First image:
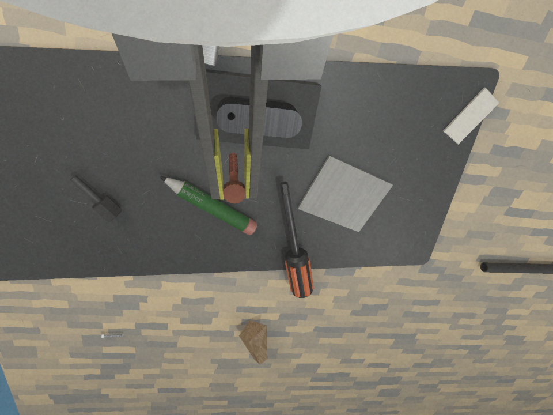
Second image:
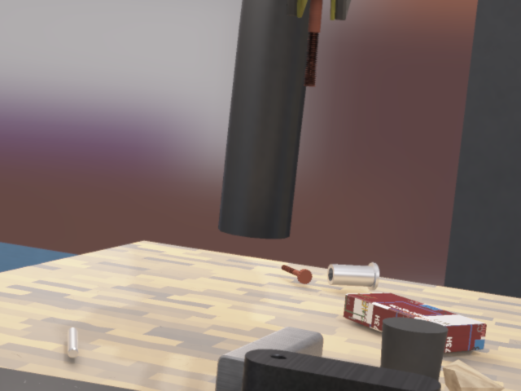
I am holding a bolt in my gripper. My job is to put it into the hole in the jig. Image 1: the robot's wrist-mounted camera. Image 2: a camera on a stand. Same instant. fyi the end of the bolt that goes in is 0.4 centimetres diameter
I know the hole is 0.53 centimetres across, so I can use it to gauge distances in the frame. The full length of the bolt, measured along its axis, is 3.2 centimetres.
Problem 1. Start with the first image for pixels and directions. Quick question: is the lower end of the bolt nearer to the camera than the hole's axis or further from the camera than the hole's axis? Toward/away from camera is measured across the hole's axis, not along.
nearer
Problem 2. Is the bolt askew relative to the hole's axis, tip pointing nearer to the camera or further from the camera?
nearer
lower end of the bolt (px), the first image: [233, 156]
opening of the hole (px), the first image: [231, 116]
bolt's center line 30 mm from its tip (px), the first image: [234, 191]
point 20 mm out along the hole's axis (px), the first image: [231, 124]
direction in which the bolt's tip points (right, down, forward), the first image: [-0.11, -0.60, 0.79]
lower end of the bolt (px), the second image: [309, 86]
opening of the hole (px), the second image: [278, 356]
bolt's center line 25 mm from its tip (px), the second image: [316, 6]
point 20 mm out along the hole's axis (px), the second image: [285, 296]
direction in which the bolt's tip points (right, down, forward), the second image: [-0.07, 0.98, 0.19]
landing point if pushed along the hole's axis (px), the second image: [281, 353]
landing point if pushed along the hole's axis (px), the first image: [231, 109]
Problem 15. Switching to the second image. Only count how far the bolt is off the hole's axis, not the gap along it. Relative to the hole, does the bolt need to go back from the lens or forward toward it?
Forward toward the lens, 5 mm.
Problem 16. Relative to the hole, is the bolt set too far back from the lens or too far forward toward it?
Too far back from the lens, 5 mm.
